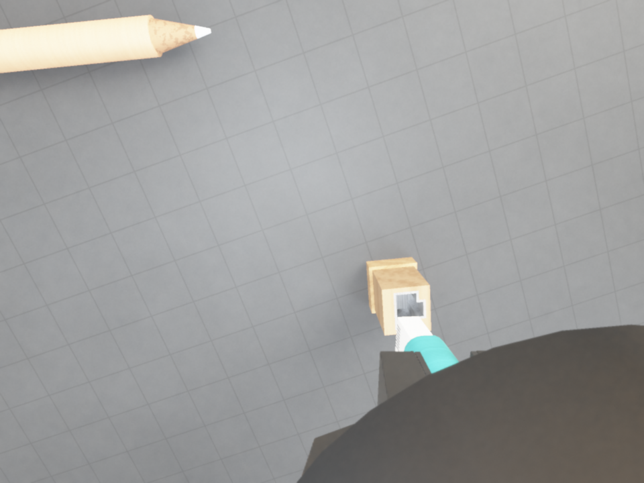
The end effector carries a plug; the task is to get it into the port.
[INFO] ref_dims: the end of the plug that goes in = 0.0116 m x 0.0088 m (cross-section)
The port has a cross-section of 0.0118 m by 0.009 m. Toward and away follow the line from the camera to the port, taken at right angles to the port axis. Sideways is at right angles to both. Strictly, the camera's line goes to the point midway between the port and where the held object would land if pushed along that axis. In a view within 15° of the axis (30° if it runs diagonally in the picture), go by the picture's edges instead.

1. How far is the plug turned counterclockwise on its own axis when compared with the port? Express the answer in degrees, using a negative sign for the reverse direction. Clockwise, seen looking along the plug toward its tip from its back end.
-6
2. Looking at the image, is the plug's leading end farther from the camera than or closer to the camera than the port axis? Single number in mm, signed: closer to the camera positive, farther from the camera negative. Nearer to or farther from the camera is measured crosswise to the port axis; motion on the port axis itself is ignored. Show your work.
Tip at (406, 333), port at (406, 310)
Gap along the axis ≈ 11.8 mm
Pushed straight in, it lands at (398, 317)
Its miss has a component of 2.7 px farther from the camera
Scale that way ≈ 2.75 px/mm
Offset = 2.7 / 2.75 = 1.0 mm
=> -1.0
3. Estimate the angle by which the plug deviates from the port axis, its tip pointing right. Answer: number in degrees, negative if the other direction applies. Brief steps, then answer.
Tip at (406, 333)
10 mm back along its center line: (417, 350)
If it were straight, that would be at (414, 349)
The difference has a component of 1.7 px right
At about 3.52 px/mm, that's 1.7 / 3.52 = 0.5 mm
Its back end leans asin(0.5 / 10) = 3° that way, so its tip points left
=> -3
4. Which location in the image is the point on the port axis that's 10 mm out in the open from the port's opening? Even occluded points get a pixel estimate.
(414, 323)
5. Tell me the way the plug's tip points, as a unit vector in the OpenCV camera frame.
[-0.10, -0.26, 0.96]
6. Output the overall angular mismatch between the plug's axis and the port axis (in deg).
4
